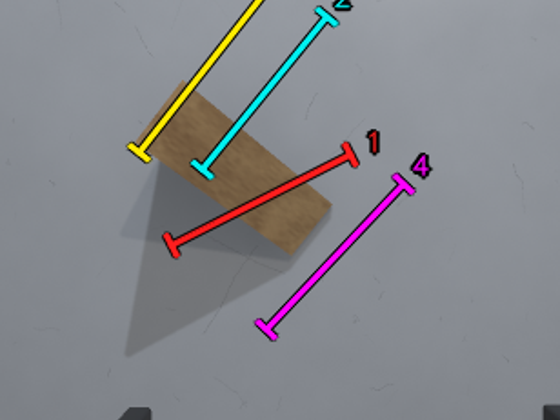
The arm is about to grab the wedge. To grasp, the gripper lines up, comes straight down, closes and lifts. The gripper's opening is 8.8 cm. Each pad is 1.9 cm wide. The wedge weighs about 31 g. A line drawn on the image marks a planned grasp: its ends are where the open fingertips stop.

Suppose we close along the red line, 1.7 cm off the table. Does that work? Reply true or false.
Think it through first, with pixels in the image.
Open fingertips: (171, 245) and (350, 154)
Way in: clear.
The fingers overlap it by 0.7 cm from their tips.
They meet a corner or a slope.
That's too steep for friction to hold.
Answer: false
